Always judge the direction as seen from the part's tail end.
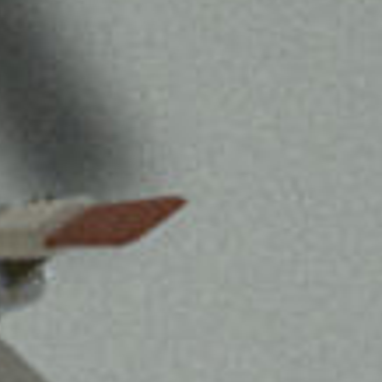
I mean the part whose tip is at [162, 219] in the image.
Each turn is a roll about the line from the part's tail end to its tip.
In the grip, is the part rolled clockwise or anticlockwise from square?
clockwise
